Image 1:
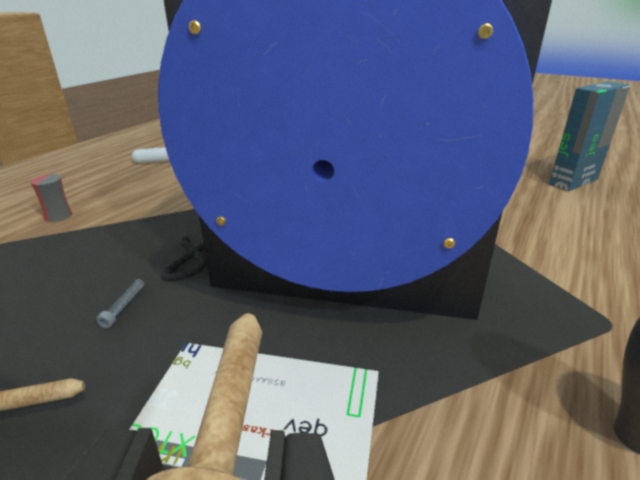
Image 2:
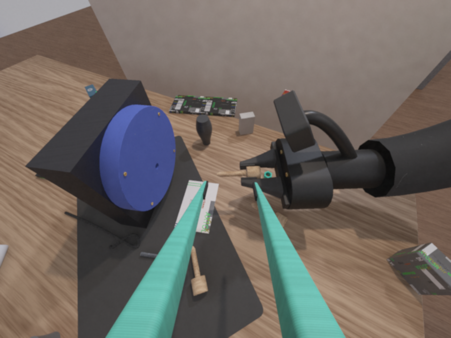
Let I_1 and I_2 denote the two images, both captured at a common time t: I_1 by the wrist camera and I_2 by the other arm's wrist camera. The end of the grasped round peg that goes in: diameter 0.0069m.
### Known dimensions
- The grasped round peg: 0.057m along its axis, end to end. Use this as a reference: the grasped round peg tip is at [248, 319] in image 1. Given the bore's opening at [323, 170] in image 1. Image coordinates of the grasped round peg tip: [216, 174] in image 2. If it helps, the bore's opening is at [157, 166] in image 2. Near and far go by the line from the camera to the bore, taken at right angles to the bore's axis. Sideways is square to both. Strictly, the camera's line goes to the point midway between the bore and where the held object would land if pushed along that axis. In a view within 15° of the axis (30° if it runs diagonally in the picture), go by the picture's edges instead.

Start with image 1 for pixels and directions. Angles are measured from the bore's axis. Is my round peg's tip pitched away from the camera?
Yes.

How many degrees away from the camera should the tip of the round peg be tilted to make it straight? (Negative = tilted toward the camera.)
-5°

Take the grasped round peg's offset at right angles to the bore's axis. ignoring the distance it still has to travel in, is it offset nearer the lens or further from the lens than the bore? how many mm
further from the lens, 2 mm
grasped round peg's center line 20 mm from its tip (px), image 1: [230, 392]
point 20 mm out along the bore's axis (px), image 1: [311, 192]
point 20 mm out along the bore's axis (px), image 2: [171, 168]
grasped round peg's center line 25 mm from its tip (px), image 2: [235, 173]
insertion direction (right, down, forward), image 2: [-0.99, -0.12, 0.11]
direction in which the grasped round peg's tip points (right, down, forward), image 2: [-1.00, 0.04, 0.03]
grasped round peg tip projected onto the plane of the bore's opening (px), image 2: [157, 167]
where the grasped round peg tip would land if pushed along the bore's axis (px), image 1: [323, 176]

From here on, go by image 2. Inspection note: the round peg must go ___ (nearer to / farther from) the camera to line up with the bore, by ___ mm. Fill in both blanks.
Nearer to, 2 mm

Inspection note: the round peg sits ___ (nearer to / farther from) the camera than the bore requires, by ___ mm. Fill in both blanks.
Farther from, 2 mm
